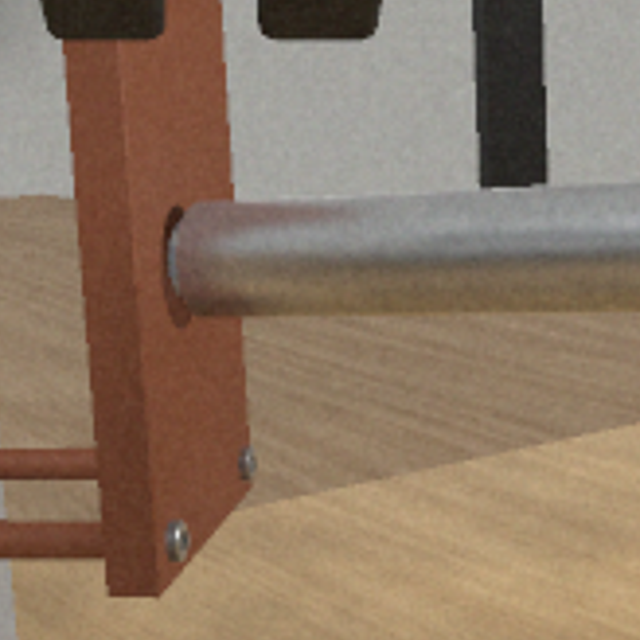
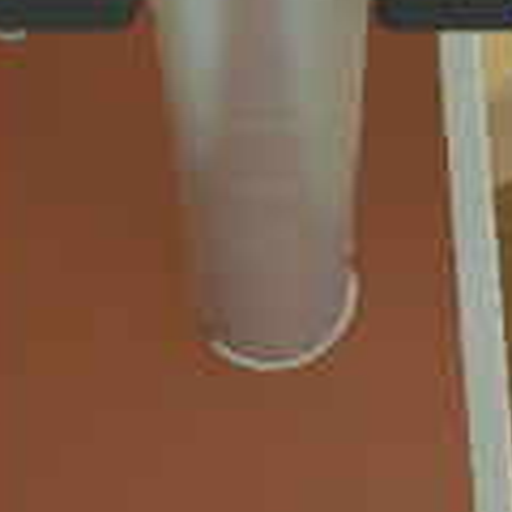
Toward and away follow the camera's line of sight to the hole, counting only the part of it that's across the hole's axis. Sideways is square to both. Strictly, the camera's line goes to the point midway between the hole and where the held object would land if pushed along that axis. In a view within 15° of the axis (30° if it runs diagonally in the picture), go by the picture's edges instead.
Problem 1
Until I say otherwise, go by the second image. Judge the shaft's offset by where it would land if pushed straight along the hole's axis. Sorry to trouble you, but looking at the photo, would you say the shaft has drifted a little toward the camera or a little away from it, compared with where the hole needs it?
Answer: toward
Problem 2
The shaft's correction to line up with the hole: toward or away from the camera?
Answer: Away
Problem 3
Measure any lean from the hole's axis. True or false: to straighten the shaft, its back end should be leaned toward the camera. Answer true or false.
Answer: false
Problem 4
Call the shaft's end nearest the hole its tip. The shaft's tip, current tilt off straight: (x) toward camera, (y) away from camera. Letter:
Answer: y
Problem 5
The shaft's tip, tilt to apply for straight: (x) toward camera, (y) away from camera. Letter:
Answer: x
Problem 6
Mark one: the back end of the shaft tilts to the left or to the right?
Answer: right
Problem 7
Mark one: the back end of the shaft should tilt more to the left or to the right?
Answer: left
